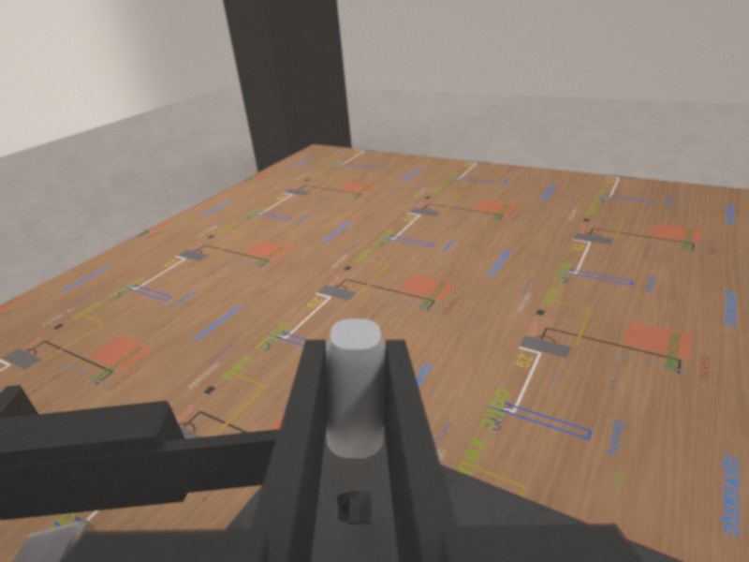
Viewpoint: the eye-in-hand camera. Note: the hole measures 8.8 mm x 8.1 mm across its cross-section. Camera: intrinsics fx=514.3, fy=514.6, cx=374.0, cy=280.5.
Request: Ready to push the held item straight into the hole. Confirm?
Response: Yes. It's lined up and straight, so slide it straight in.
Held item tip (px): [354, 475]
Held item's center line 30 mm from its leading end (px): [355, 371]
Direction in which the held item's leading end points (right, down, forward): [-0.02, 0.85, 0.52]
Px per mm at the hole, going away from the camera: 3.9
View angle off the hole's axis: 35.0°
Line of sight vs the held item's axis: 37.9°
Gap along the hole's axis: 11.6 mm
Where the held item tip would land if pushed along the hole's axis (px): [354, 507]
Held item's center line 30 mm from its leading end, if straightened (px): [355, 370]
